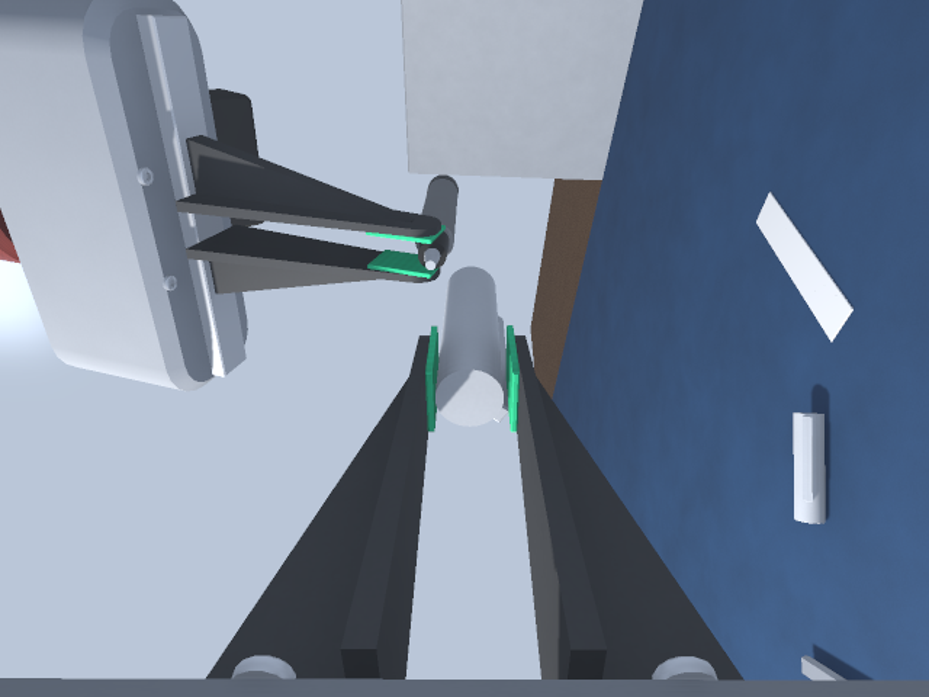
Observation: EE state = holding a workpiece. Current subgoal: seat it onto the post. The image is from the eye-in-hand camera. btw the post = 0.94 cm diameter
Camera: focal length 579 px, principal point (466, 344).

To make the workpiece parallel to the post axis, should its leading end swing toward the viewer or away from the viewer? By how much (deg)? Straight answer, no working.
0°
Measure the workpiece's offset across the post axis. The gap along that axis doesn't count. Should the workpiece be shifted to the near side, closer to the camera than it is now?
Yes
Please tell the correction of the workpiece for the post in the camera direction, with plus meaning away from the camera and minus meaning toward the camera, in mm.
-6 mm
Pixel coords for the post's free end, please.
(430, 265)
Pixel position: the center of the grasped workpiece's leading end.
(471, 289)
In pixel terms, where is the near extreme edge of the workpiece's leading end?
(473, 266)
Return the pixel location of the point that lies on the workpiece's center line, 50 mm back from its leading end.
(469, 384)
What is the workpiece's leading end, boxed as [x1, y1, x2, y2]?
[447, 266, 495, 310]
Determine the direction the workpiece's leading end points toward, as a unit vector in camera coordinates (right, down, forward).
[0.01, -0.49, 0.87]
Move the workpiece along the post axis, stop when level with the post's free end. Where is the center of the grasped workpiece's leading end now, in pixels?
(471, 288)
